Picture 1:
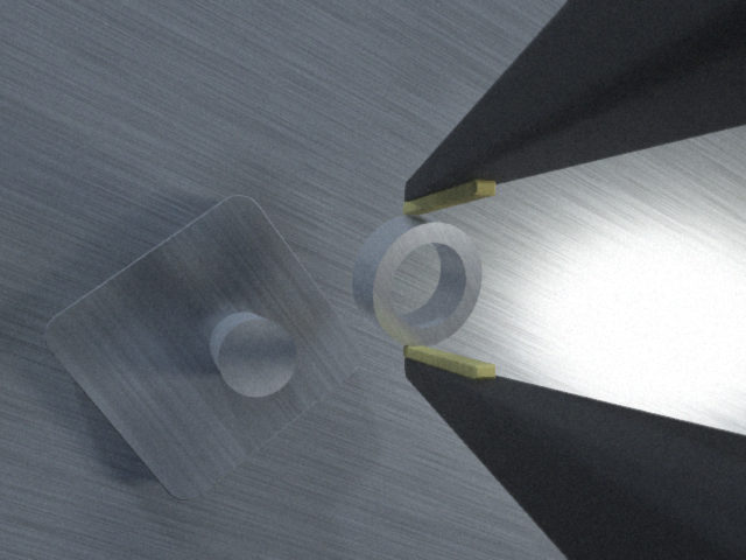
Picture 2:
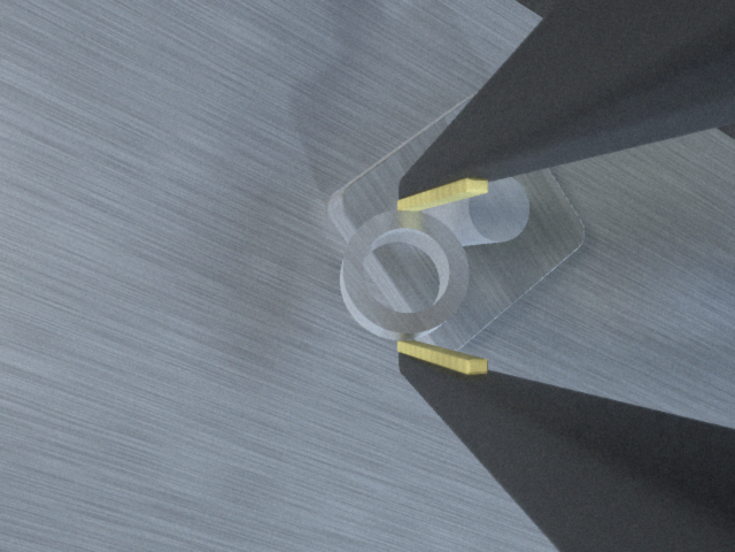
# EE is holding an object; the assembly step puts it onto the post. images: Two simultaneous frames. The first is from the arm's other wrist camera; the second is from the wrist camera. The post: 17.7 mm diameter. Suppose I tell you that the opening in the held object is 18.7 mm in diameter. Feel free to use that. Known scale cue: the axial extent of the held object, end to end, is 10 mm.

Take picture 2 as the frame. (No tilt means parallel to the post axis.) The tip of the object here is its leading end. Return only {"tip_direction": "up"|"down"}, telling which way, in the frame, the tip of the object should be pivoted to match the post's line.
{"tip_direction": "up"}
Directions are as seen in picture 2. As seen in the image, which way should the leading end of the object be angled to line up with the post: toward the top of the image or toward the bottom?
top
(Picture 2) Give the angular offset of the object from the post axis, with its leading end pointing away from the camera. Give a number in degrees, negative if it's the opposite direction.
9
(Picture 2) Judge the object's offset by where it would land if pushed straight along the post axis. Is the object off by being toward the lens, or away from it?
Toward the lens, 33.7 mm.
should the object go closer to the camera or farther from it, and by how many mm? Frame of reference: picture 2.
farther from the camera, 33.7 mm
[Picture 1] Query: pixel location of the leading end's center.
(405, 274)
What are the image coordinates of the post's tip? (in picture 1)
(258, 357)
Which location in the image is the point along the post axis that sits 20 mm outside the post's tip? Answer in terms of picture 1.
(271, 369)
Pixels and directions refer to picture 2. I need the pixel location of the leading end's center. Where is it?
(399, 281)
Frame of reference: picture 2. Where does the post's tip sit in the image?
(499, 207)
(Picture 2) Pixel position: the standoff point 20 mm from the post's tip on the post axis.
(542, 198)
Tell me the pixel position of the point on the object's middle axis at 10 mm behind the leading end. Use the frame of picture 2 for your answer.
(406, 269)
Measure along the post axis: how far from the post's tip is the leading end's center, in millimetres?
10.8 mm
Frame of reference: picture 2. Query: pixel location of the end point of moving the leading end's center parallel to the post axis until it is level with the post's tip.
(384, 280)
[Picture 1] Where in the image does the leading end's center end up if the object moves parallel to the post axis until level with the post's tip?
(390, 275)
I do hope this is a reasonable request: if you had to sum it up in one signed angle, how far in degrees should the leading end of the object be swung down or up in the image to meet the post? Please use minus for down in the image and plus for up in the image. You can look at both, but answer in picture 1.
-14°
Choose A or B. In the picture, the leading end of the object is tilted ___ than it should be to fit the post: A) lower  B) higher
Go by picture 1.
B
